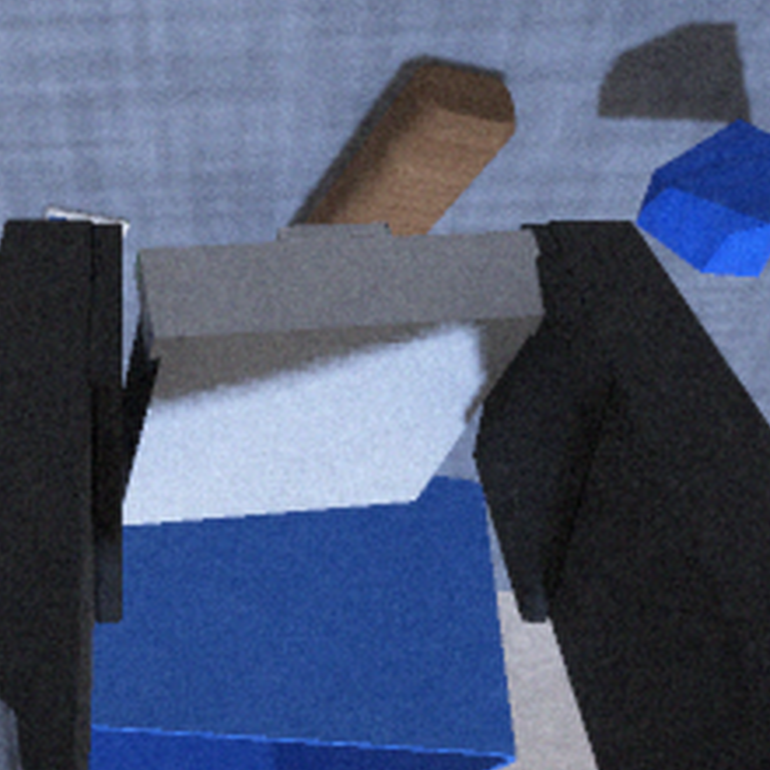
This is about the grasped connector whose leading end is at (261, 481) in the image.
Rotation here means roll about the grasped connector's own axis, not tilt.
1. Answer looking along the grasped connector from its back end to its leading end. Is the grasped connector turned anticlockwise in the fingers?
yes
